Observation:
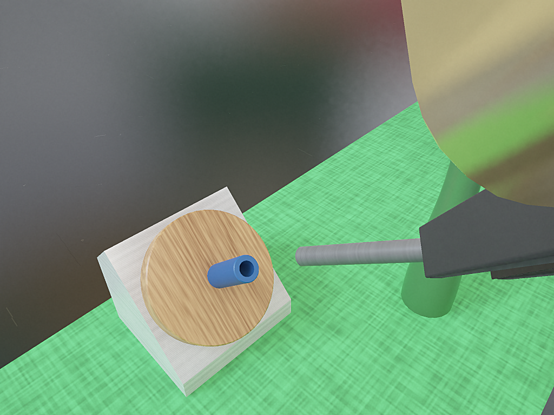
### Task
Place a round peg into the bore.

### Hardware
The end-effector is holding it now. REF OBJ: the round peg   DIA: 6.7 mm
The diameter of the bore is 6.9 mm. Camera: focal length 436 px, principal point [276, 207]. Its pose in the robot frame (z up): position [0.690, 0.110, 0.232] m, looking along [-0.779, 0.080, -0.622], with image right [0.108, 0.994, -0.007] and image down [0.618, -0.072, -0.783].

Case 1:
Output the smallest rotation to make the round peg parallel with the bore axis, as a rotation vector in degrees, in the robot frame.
[15, -5, -9]
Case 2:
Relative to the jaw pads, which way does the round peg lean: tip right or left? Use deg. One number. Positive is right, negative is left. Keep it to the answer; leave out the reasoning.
-29
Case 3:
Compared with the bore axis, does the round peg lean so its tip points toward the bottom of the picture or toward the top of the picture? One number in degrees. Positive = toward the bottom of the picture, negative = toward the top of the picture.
-9
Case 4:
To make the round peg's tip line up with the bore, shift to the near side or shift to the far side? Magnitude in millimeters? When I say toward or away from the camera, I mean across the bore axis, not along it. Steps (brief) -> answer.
Tip at [299, 256], bore at [246, 268]
Gap along the axis ≈ 39.7 mm
Pushed straight in, it lands at [248, 269]
Its miss has a component of 1.6 px to the far side
Scale that way ≈ 2.15 px/mm
Offset = 1.6 / 2.15 = 0.7 mm
So: near side, 0.7 mm
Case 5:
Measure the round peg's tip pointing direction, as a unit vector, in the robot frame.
[-0.53, -0.69, -0.50]
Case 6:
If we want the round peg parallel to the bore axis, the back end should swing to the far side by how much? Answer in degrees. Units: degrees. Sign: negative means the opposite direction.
-17
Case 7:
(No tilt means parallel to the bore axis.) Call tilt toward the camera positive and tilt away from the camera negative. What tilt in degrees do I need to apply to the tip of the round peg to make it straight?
-17°
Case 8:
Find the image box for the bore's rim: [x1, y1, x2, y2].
[239, 260, 254, 277]
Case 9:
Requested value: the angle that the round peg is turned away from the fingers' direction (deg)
29°
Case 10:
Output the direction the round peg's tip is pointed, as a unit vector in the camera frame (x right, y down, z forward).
[-0.74, 0.12, 0.66]
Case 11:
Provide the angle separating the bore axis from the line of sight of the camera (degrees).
27°
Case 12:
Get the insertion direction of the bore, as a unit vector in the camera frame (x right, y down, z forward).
[-0.49, 0.23, 0.84]
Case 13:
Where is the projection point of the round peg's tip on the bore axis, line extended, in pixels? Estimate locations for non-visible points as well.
[297, 255]
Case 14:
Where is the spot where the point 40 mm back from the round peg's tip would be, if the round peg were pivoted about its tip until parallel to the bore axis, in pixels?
[381, 236]
